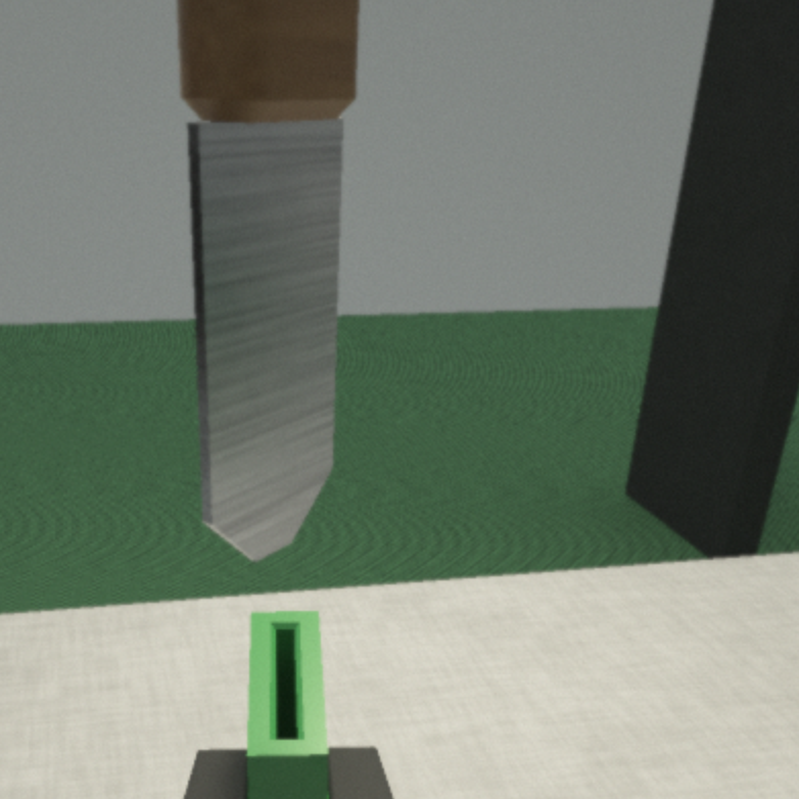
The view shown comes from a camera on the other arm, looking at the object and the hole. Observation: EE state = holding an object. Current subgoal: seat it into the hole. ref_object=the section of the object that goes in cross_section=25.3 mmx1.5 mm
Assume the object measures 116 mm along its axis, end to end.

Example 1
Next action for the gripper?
Swing the object's back end 7° towards the camera, pivoting on its tip. Roll it 37° counterclockwise, as seen from its back end. Shift the object 1.6 mm right and 2.5 mm away from the camera. Then slide it straight in.

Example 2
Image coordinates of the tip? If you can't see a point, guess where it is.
[271, 551]

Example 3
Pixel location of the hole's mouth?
[286, 676]

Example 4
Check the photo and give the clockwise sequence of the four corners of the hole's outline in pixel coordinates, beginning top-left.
[275, 625], [294, 625], [298, 735], [276, 736]

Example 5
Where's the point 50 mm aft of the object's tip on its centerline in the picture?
[271, 115]

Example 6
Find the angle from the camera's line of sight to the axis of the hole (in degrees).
53°

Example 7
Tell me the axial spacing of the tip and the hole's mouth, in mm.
22.7 mm

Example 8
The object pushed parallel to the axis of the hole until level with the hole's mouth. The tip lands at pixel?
[275, 687]

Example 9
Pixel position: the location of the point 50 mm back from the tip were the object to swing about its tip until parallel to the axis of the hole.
[260, 121]
